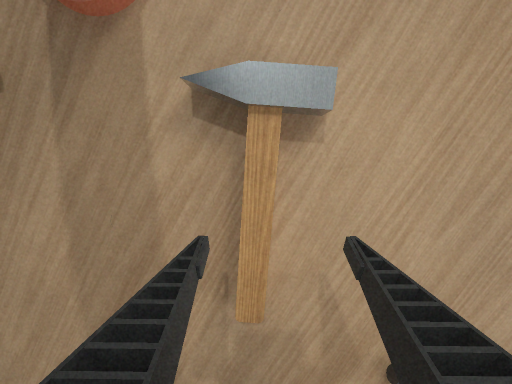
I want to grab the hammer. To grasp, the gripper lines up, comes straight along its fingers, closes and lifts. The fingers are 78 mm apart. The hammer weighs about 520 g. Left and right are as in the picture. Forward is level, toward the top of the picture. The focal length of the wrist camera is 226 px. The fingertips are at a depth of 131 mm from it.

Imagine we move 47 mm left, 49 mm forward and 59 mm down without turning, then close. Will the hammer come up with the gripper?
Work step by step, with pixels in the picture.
Open fingertips: [164, 154] and [261, 154]
Their height above the table: 7 mm
Way in: a finger hits the hammer at [264, 168].
Answer: No.

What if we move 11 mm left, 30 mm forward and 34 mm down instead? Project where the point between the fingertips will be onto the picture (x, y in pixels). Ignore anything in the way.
[257, 182]

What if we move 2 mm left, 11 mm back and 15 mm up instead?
[274, 274]
